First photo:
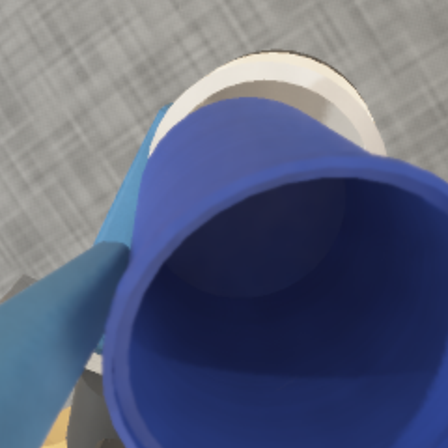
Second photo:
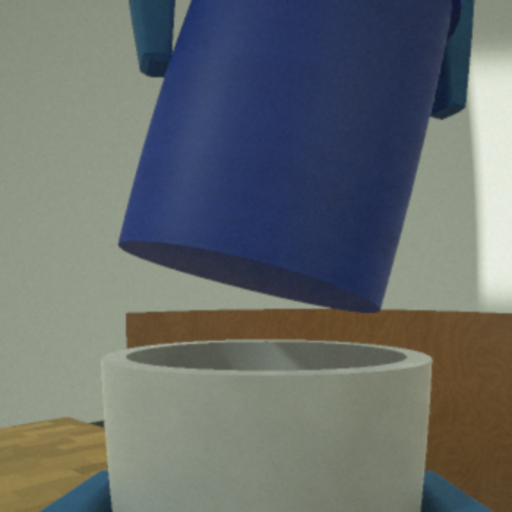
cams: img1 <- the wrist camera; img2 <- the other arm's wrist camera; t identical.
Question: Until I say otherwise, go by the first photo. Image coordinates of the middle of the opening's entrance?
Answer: [266, 185]
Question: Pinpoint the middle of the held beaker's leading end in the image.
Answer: [246, 203]
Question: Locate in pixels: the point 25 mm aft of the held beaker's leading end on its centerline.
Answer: [272, 259]
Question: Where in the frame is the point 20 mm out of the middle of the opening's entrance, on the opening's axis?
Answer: [257, 219]
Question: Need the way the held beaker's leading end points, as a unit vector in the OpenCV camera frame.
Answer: [-0.25, -0.23, 0.94]
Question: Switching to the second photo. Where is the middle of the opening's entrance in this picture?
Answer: [266, 351]
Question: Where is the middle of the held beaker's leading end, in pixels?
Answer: [248, 278]
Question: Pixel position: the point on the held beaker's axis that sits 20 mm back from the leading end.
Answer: [282, 151]
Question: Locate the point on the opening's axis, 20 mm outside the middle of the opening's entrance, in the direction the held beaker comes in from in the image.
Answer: [266, 216]
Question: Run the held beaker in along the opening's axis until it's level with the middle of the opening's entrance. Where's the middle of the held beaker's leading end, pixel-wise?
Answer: [249, 352]
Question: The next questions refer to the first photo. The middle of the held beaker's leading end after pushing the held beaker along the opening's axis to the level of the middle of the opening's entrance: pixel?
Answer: [252, 187]
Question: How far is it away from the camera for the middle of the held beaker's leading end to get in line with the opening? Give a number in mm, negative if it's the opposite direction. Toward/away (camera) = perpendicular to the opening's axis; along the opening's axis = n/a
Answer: -1.2
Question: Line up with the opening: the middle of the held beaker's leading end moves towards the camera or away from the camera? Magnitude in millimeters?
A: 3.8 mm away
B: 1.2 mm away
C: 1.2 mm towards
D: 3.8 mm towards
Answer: C
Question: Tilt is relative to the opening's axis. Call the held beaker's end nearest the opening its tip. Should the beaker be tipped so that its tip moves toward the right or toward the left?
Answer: Its tip should move toward the right.
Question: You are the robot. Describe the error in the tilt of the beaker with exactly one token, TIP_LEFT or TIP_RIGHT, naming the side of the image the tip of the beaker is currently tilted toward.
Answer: TIP_LEFT
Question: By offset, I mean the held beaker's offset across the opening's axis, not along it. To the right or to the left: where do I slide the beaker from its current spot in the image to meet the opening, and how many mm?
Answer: To the right, 2.6 mm
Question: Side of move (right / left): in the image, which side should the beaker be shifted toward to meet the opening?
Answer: Right
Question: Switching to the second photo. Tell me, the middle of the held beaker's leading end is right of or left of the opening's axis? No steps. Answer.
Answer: Left
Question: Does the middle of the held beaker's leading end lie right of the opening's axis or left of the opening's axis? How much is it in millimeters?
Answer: 2.5 mm left
